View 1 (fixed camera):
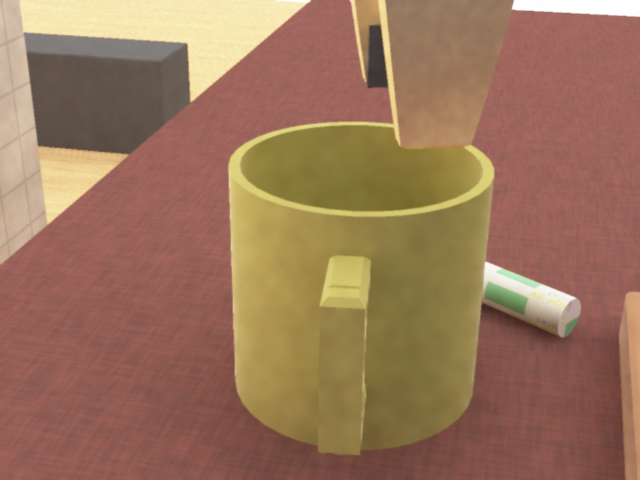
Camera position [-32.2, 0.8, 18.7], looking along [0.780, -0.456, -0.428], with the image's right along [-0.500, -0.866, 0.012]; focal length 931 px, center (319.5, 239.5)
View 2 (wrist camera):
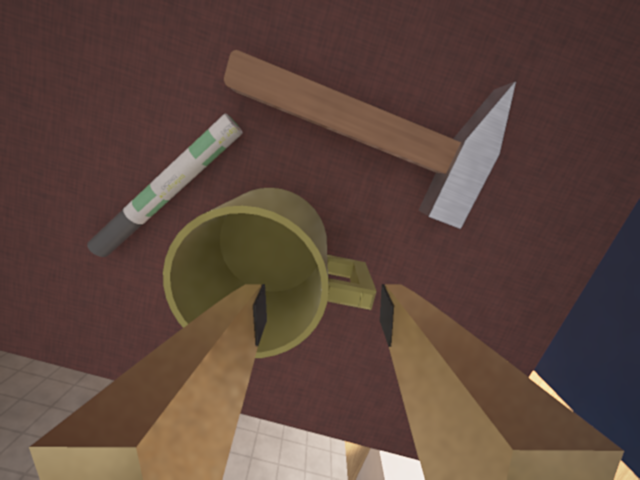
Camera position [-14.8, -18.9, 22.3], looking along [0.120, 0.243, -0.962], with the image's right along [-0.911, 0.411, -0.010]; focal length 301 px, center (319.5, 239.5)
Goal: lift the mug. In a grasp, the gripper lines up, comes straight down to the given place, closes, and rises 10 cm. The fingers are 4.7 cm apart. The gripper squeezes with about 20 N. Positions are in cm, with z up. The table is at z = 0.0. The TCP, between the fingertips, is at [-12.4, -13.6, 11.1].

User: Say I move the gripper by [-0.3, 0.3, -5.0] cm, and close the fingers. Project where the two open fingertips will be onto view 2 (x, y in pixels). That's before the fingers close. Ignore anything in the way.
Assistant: [289, 263] and [371, 263]

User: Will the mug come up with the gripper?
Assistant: Yes.
